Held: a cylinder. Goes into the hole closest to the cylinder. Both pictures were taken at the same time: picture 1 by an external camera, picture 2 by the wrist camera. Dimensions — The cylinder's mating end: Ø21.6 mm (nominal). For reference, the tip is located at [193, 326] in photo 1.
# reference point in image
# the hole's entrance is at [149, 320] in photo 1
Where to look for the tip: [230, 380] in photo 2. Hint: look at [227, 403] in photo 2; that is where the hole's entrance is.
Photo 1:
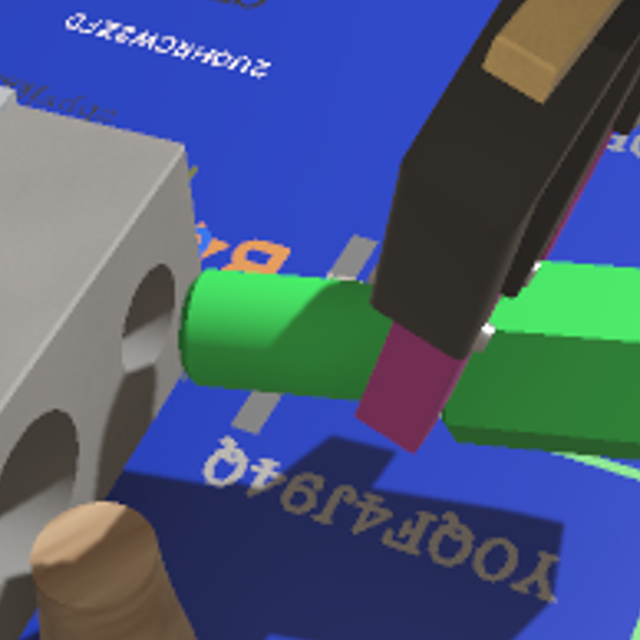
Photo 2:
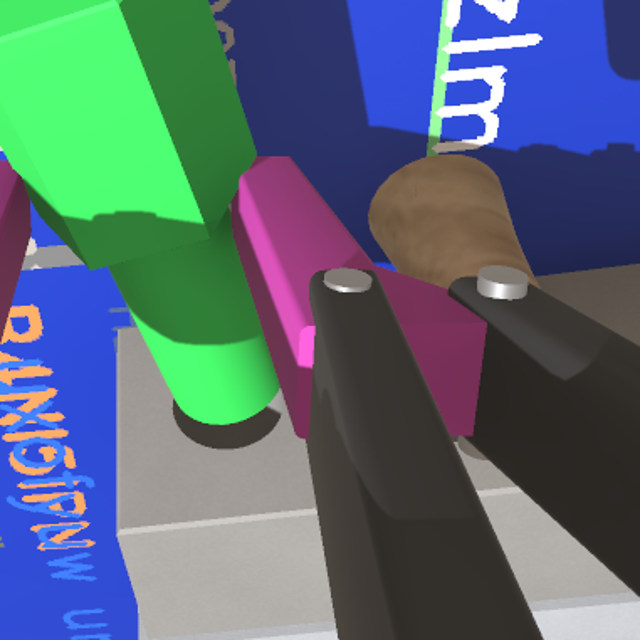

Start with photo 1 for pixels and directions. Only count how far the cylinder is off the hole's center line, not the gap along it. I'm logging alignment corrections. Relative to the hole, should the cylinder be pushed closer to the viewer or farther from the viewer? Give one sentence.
It should be pushed farther from the viewer.
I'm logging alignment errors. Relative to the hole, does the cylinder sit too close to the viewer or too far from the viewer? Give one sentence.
It sits too close to the viewer.
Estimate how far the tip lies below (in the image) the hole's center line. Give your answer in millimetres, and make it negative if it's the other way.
-1
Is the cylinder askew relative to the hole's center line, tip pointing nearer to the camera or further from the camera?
Nearer
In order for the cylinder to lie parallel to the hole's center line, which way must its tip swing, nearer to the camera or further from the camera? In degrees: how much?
Further, 4°
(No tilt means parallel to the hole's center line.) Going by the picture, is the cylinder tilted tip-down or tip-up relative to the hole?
tip-down
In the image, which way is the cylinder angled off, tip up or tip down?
Tip down
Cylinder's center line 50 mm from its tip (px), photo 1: [460, 349]
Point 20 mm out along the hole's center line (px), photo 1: [246, 346]
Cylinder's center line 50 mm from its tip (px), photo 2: [145, 185]
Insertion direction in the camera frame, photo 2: [0.16, 0.80, 0.58]
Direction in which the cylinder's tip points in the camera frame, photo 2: [0.32, 0.73, 0.60]
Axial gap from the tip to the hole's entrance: 10 mm
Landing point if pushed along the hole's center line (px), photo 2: [235, 415]
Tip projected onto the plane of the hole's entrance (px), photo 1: [144, 312]
